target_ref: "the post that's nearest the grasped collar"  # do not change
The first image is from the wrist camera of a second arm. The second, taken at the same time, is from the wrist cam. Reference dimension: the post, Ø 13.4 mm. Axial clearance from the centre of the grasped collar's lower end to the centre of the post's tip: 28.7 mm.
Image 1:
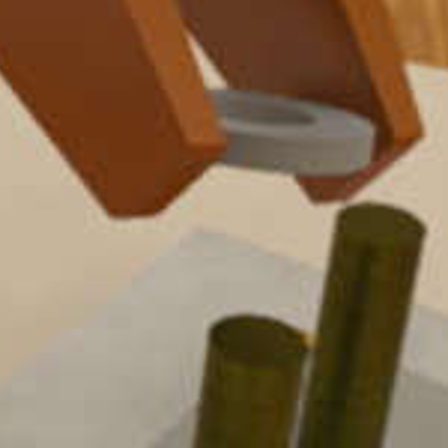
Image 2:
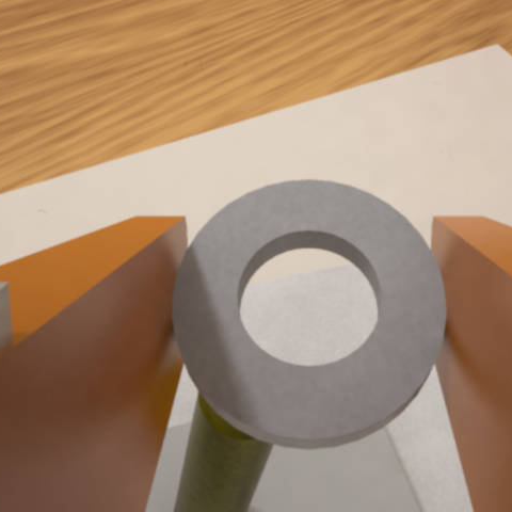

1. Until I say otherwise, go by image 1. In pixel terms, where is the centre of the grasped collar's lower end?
(247,145)
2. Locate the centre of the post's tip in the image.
(258,340)
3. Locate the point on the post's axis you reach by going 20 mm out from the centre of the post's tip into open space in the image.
(279,210)
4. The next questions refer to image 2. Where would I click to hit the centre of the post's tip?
(244,393)
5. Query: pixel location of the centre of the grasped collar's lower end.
(308,310)
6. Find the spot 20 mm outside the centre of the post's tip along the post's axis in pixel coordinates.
(266,319)
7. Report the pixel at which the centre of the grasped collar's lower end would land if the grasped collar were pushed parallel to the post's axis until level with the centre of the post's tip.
(268,420)
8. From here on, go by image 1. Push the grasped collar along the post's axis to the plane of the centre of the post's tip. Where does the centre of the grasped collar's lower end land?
(219,335)
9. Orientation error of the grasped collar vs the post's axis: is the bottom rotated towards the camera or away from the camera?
towards
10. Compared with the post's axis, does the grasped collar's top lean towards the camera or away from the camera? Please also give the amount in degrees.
15° away
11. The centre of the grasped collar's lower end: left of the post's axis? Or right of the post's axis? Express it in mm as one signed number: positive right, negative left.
-5.2
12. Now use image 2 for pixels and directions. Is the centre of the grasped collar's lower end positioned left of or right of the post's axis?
right
